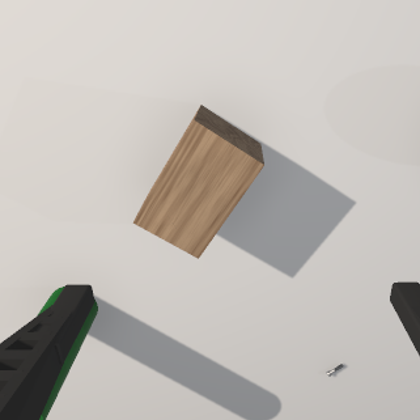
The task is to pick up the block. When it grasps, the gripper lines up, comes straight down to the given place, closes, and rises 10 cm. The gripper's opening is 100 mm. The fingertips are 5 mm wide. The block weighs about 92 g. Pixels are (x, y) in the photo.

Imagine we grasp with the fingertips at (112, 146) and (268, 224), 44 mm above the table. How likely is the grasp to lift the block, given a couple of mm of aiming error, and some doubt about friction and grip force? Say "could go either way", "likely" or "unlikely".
could go either way
